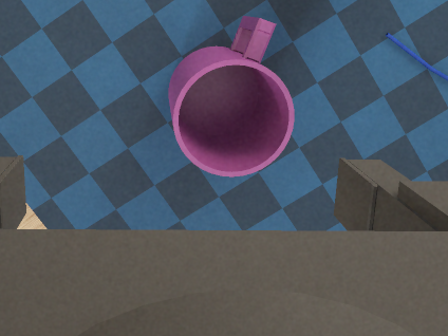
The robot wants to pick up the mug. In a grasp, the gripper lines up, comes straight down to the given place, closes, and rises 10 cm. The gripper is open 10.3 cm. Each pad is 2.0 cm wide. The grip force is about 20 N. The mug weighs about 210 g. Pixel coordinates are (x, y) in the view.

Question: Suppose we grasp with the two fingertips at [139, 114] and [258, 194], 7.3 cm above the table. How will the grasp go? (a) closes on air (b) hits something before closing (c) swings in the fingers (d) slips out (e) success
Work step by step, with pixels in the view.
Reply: Way in: clear.
The fingers overlap it by 1.3 cm from their tips.
They meet a corner or a slope.
That's too steep for friction to hold.
Answer: d
